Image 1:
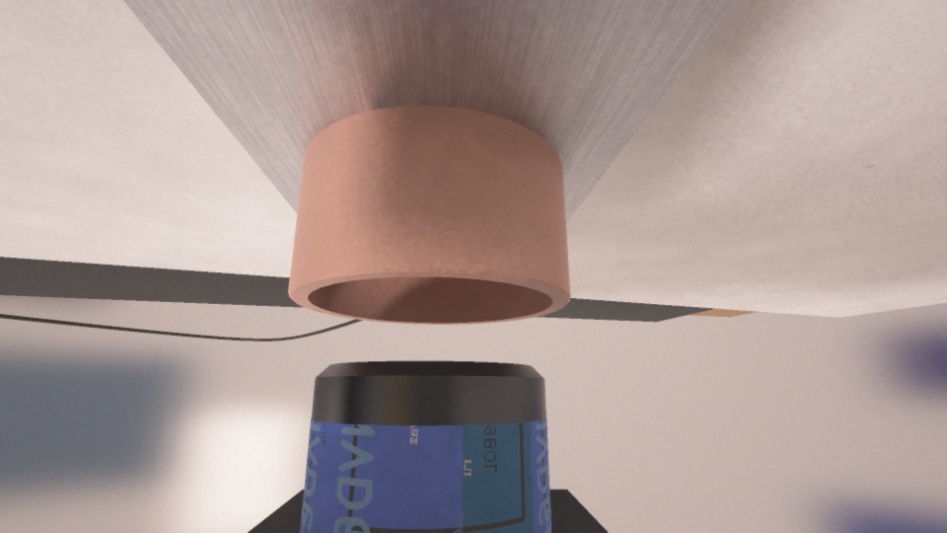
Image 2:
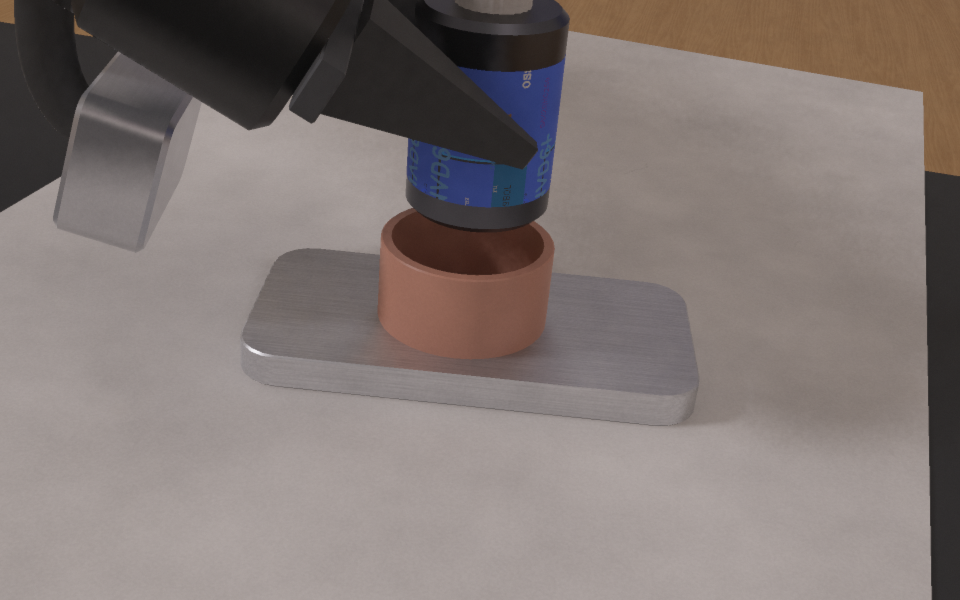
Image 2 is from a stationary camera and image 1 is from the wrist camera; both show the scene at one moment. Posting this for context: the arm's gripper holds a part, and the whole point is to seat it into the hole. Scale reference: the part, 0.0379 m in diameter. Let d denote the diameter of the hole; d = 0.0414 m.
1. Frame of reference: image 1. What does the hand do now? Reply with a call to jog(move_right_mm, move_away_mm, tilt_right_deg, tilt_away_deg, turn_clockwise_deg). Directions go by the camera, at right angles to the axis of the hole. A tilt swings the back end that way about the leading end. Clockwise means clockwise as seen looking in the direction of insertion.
jog(-0.2, -1.4, 0, 0, 0)
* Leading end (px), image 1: [432, 367]
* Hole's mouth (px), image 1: [433, 305]
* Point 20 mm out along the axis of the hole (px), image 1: [430, 427]
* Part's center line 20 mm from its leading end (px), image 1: [429, 495]
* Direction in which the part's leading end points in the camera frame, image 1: [0.00, -0.96, 0.27]
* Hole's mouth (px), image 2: [468, 238]
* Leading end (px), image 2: [476, 204]
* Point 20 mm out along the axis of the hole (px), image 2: [473, 170]
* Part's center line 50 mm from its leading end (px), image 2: [492, 19]
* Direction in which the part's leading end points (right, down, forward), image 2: [-0.08, 0.87, 0.49]
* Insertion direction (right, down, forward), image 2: [-0.08, 0.87, 0.49]
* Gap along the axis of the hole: 10.4 mm
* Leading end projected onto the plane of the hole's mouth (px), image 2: [473, 238]
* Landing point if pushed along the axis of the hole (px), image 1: [434, 307]
